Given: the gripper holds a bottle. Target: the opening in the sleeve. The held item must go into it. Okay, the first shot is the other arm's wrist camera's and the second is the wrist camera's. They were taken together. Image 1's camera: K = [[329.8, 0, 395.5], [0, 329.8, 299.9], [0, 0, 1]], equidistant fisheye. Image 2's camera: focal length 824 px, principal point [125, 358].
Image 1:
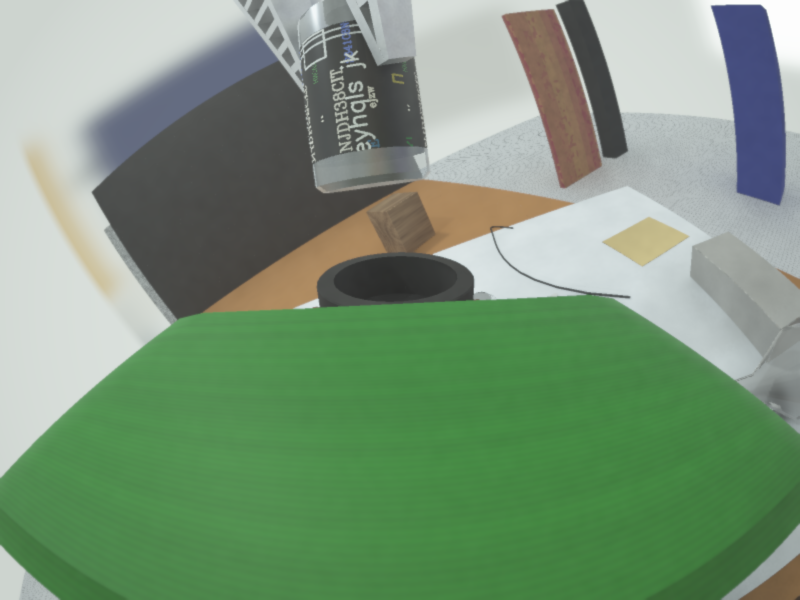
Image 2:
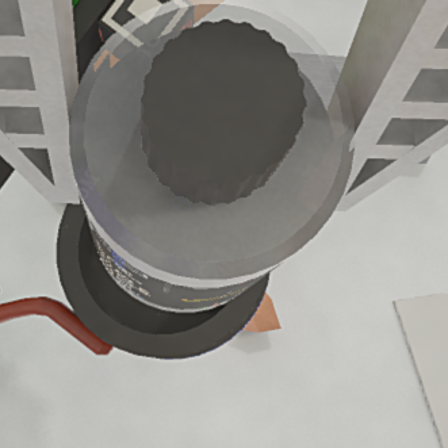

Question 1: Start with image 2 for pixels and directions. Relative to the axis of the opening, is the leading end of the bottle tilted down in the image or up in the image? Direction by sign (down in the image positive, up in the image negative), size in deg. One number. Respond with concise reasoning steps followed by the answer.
Leading end at [183, 221]
50 mm back along its center line: [205, 156]
If it were straight, that would be at [150, 156]
The difference has a component of 1.4 px down in the image
At about 7.14 px/mm, that's 1.4 / 7.14 = 0.2 mm
Its rear end leans asin(0.2 / 50) = 0° that way
Answer: 0
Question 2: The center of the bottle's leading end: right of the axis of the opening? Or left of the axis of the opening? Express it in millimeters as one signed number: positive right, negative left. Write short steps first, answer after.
Leading end at [183, 221], opening at [161, 249]
Gap along the axis ≈ 28.8 mm
Pushed straight in, it lands at [195, 244]
Its miss has a component of 33.6 px right
Scale that way ≈ 4.25 px/mm
Offset = 33.6 / 4.25 = 7.9 mm
Answer: 7.9
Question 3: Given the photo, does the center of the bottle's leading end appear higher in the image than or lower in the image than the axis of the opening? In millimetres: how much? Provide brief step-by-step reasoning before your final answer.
Leading end at [183, 221], opening at [161, 249]
Gap along the axis ≈ 28.8 mm
Pushed straight in, it lands at [195, 244]
Its miss has a component of 4.0 px up in the image
Scale that way ≈ 4.25 px/mm
Offset = 4.0 / 4.25 = 0.9 mm
Answer: Higher, 0.9 mm
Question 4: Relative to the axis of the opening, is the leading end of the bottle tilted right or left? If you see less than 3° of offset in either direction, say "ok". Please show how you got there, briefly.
Leading end at [183, 221]
50 mm back along its center line: [205, 156]
If it were straight, that would be at [150, 156]
The difference has a component of 54.2 px right
At about 7.17 px/mm, that's 54.2 / 7.17 = 7.6 mm
Its rear end leans asin(7.6 / 50) = 9° that way, so its leading end points left
Answer: Left
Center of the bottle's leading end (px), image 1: [374, 185]
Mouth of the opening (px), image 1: [395, 275]
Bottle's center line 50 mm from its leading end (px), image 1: [355, 44]
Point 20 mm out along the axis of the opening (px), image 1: [393, 214]
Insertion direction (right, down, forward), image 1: [0.03, 0.90, 0.43]
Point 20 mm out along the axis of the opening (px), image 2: [150, 235]
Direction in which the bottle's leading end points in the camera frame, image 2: [0.01, 0.02, 1.00]
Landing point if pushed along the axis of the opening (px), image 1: [378, 269]
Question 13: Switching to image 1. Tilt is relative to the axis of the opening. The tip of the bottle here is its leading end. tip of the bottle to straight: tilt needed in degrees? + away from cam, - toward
+7°
